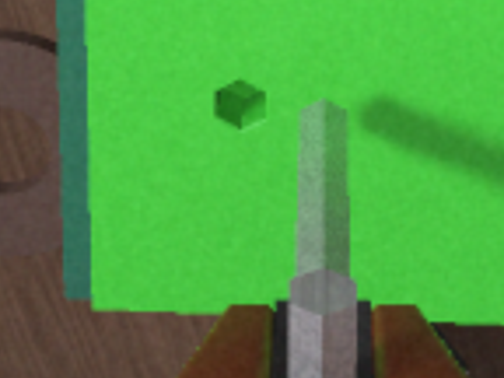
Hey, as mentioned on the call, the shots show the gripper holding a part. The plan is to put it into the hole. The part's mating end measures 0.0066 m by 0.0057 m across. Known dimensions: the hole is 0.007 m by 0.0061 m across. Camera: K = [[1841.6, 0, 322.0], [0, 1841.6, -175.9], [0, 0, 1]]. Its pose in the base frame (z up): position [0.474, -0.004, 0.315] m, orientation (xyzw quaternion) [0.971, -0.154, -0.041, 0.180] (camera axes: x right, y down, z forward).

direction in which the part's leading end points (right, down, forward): [0.00, -0.38, 0.92]

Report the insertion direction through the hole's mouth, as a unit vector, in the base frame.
[0.00, 0.00, -1.00]

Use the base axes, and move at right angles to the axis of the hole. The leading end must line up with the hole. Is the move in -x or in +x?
-x

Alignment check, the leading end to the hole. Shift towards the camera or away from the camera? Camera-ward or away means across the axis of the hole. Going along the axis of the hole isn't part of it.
away
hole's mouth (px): [240, 106]
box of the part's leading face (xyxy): [299, 97, 347, 142]

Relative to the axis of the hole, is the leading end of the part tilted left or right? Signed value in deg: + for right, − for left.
-1
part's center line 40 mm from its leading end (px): [322, 334]
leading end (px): [323, 120]
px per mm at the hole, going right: 8.1
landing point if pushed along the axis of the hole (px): [324, 94]

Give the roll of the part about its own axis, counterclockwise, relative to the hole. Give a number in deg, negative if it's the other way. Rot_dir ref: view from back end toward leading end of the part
+2

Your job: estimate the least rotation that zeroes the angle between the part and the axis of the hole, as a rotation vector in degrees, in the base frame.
[-2, -1, 0]

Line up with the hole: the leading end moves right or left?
left
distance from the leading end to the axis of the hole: 10.5 mm
